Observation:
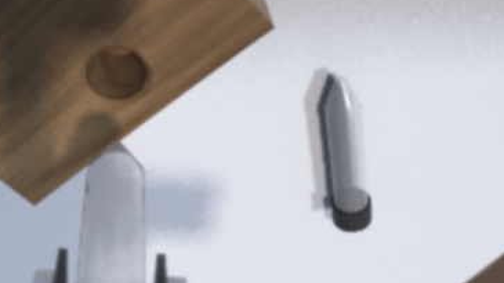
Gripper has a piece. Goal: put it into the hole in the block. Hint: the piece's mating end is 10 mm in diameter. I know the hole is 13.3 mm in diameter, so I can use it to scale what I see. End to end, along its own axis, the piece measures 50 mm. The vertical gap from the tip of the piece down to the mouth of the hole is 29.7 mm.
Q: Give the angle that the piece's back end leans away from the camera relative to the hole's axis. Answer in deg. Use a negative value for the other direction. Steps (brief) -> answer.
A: If it were straight, the piece would be seen about 36° from end-on
It's seen about 34° from end-on
Its back end leans 36 - 34 = 2° nearer to the camera, so its tip points further from the camera
Answer: -2

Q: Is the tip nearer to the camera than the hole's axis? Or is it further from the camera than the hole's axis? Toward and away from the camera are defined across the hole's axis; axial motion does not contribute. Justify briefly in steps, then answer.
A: Tip at (117, 146), hole at (115, 77)
Gap along the axis ≈ 29.7 mm
Pushed straight in, it lands at (120, 64)
Its miss has a component of 12.6 px nearer to the camera
Scale that way ≈ 4.06 px/mm
Offset = 12.6 / 4.06 = 3.1 mm
Answer: nearer

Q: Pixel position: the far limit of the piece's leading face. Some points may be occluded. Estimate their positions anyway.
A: (116, 152)

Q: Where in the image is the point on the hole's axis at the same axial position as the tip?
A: (111, 160)
